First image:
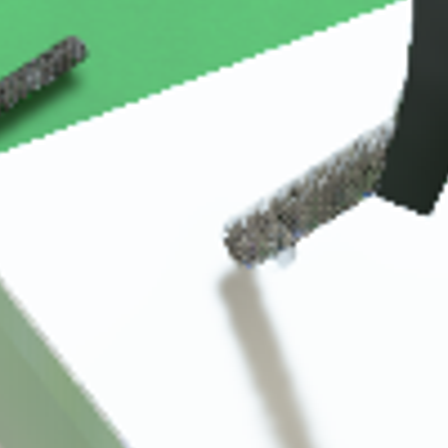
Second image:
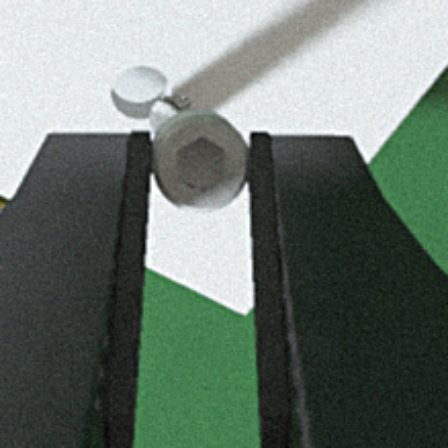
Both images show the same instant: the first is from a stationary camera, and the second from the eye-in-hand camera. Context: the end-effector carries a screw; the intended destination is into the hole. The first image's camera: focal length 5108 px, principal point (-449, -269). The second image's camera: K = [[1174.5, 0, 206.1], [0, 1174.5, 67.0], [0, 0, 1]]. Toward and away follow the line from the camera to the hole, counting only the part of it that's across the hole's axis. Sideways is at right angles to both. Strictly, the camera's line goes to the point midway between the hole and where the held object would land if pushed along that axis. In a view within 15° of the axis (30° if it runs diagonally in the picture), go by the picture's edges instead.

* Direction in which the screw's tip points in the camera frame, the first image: [-0.55, 0.47, 0.69]
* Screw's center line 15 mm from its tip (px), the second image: (186, 139)
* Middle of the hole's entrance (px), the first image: (264, 244)
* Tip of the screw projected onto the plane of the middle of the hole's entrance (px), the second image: (171, 109)
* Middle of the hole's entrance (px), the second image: (141, 93)
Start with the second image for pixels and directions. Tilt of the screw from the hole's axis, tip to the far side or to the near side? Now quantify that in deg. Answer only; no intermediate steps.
21° to the far side
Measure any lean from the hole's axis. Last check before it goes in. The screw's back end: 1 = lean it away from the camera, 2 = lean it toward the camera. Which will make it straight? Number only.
1
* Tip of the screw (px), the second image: (173, 118)
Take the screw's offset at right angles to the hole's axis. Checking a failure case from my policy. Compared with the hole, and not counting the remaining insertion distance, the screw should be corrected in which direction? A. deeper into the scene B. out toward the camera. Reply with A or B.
B
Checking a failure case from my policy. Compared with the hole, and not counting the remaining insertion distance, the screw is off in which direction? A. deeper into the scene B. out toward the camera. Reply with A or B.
A
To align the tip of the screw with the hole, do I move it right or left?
Left
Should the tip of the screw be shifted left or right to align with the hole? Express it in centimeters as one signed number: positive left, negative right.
0.3
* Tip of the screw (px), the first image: (241, 243)
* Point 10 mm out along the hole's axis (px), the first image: (303, 174)
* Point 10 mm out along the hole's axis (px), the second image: (147, 141)
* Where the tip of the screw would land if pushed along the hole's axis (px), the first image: (233, 257)
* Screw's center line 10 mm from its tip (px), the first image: (315, 197)
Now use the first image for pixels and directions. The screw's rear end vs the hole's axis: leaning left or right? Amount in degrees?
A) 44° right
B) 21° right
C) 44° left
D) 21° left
B
